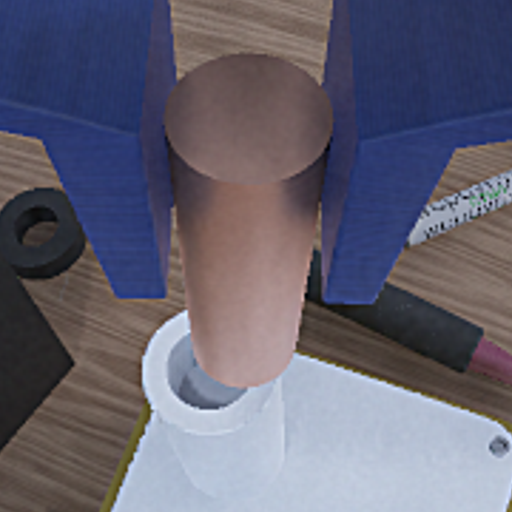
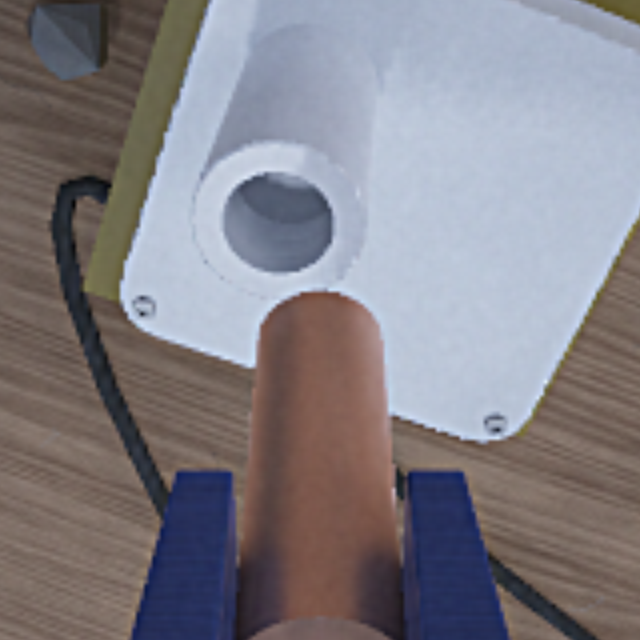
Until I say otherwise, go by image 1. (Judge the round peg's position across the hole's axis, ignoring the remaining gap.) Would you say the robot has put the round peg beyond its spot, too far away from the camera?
No

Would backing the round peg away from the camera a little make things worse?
No

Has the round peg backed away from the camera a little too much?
No

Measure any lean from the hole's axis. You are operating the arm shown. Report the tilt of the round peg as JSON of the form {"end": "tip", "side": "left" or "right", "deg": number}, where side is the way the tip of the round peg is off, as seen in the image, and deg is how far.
{"end": "tip", "side": "left", "deg": 4}

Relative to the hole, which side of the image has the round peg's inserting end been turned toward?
Left

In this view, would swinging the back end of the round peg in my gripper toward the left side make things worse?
No

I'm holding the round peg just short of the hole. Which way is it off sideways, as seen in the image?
Right.

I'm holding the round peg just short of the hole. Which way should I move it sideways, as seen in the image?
Left.
